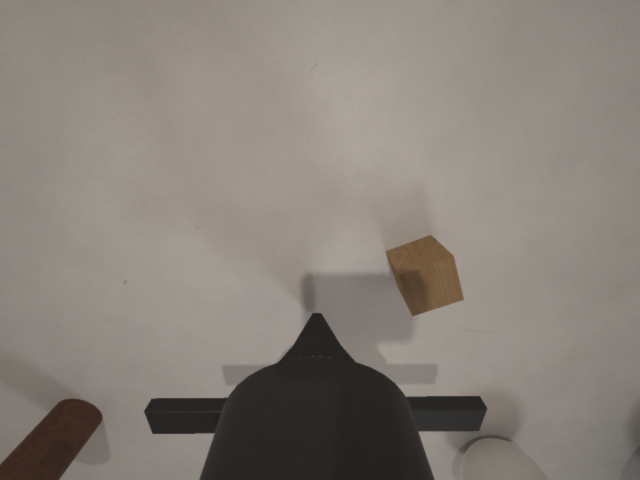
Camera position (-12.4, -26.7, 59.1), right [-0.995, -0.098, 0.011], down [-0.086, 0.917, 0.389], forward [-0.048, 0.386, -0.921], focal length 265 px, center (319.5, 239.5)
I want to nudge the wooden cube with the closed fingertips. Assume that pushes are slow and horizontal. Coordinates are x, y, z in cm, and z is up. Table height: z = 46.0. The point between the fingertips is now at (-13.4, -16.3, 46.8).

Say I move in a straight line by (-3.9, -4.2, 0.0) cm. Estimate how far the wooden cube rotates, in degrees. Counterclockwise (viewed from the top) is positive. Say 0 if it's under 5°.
-23

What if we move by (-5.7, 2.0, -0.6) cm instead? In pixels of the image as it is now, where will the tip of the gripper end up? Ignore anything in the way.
(402, 347)

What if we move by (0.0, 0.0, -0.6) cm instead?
(316, 315)

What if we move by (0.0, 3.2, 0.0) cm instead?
(312, 362)

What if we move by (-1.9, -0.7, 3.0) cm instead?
(359, 356)
